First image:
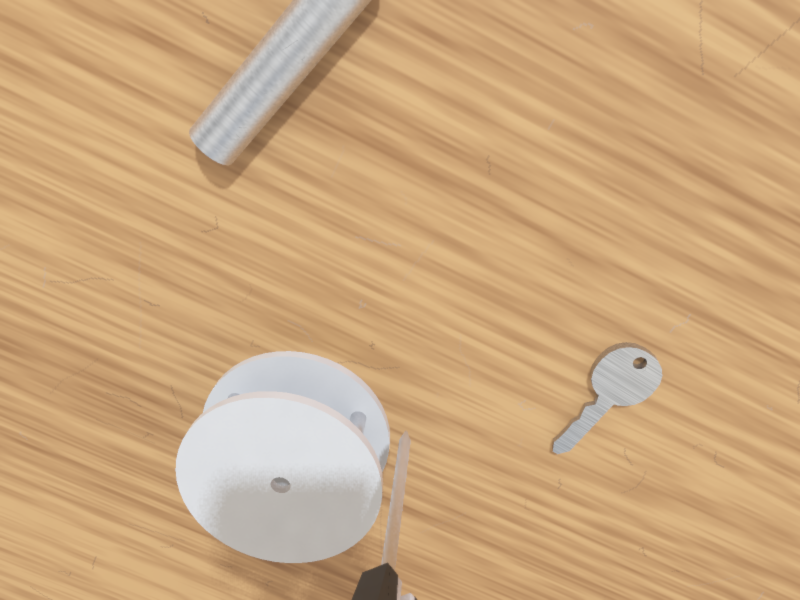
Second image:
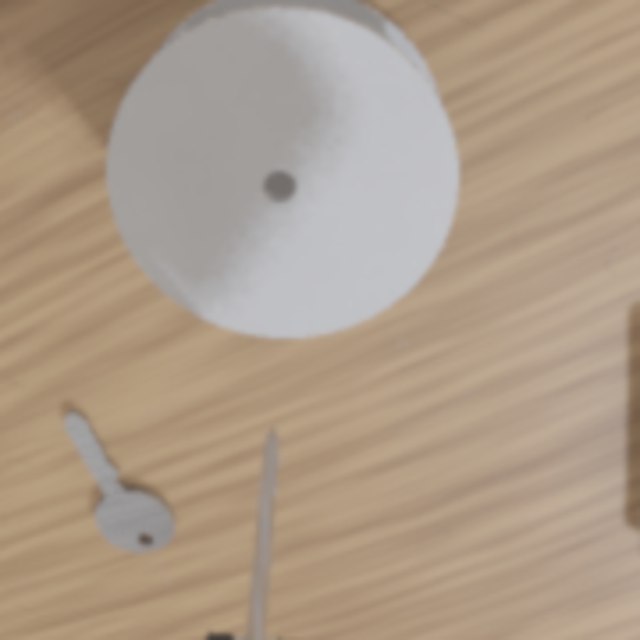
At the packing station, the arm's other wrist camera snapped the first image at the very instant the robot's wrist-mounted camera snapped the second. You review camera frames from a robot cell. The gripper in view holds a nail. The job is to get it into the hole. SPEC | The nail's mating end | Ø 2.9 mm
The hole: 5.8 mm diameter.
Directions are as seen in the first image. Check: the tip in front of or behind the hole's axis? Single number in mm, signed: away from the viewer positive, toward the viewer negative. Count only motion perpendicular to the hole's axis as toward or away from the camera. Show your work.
The first image: tip at (406, 430), hole at (280, 485)
The second image: tip at (273, 426), hole at (279, 187)
Let g be the gap along the axis, d the offset away from the first image's camera, and s the offset to the right in the first image
s ≈ 29.7 mm
In the first image it looks -22.3 mm out along the axis: 0.68 g + 0.73 d - 0.08 s = -22.3
In the second image it looks 43.6 mm out along the axis: 0.36 g - 0.61 d + 0.7 s = 43.6
Solving: g = 6.6 mm, d = -33.5 mm
=> -33.5
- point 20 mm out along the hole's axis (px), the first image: (262, 536)
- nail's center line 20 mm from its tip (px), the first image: (399, 481)
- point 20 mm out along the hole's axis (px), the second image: (272, 234)
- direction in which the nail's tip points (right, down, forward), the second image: [0.06, -0.43, 0.90]
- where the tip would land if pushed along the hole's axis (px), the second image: (275, 407)
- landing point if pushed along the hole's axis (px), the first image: (407, 416)
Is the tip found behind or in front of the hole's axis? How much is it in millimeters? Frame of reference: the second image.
44.4 mm behind
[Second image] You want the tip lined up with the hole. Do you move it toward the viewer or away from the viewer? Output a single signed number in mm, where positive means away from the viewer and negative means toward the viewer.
-44.4
